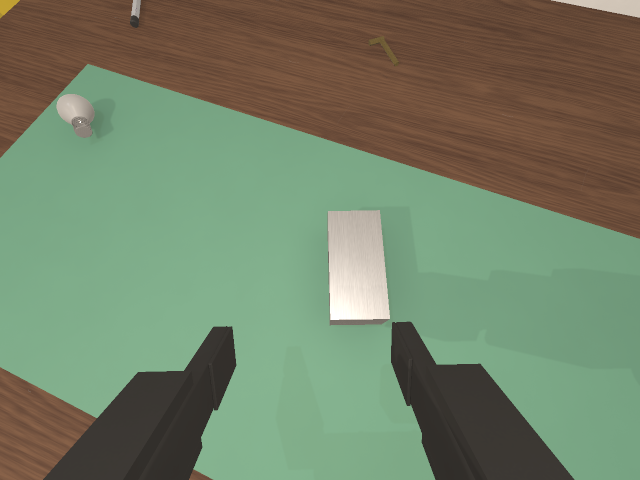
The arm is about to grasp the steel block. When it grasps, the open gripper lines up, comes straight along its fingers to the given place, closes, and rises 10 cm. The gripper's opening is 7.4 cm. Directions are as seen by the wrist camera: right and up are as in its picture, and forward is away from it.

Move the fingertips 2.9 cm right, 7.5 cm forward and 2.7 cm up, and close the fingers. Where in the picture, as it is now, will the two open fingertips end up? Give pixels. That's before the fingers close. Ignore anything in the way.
[303, 271] and [407, 269]

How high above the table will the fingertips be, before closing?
3.1 cm

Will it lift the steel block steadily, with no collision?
Yes.

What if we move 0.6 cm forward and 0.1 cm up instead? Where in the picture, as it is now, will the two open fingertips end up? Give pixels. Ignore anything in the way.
[238, 340] and [388, 336]

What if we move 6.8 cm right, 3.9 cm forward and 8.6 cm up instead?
[366, 180] and [489, 176]

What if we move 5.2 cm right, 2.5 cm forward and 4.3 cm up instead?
[340, 252] and [474, 249]
